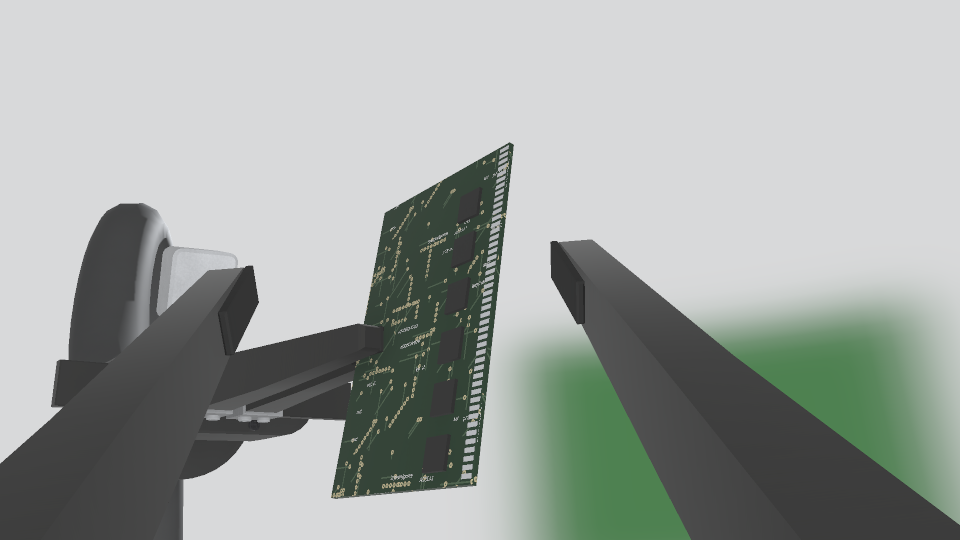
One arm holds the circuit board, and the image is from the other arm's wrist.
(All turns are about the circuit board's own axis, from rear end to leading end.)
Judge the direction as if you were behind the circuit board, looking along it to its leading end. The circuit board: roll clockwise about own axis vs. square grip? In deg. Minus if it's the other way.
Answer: -12

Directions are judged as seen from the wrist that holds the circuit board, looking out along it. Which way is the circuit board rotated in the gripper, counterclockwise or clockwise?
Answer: counterclockwise

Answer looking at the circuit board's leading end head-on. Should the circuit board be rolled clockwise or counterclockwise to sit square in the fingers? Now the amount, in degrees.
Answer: counterclockwise, 12°

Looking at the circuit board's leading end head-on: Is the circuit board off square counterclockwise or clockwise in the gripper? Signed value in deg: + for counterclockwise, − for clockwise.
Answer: -12
